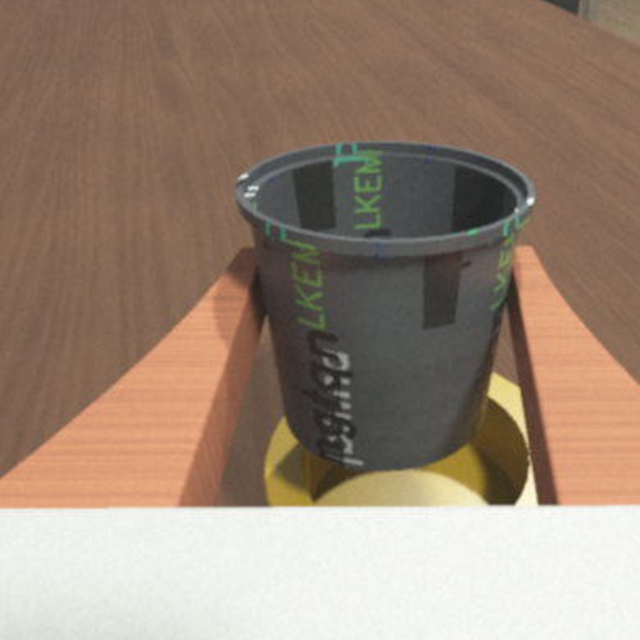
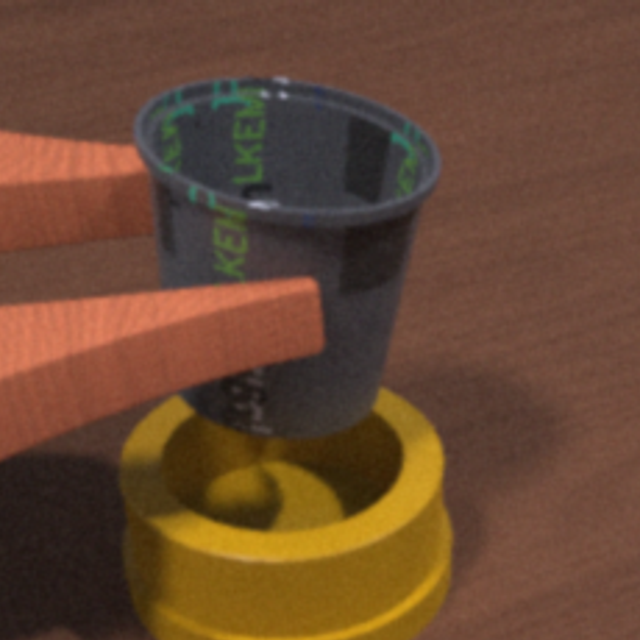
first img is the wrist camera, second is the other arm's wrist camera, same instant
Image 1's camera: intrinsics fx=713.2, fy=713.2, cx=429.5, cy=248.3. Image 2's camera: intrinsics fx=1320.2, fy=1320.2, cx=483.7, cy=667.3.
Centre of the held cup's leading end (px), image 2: [276, 377]
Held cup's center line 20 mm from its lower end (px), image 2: [282, 273]

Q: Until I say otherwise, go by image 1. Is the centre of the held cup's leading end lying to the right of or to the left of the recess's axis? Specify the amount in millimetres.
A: 5.6 mm left
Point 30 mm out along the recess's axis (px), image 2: [271, 304]
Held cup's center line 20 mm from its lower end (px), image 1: [386, 306]
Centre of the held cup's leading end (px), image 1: [385, 402]
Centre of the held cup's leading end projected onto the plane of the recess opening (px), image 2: [280, 437]
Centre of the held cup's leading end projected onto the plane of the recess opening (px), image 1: [386, 451]
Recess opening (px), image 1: [416, 451]
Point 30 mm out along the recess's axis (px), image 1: [416, 326]

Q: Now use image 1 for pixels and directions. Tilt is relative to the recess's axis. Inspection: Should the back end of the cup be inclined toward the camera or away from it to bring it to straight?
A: The back end should be inclined 7° toward the camera.

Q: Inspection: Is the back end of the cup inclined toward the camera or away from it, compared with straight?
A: The back end is inclined 7° away from the camera.
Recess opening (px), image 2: [283, 455]
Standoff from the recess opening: 12.6 mm
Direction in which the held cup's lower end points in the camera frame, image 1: [-0.03, 0.91, 0.42]

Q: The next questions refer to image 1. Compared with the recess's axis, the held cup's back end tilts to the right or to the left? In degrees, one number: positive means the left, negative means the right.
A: -1

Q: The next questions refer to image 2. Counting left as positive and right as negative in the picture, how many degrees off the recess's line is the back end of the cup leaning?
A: -7°

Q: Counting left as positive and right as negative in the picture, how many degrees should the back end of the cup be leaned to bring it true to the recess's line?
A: 7°
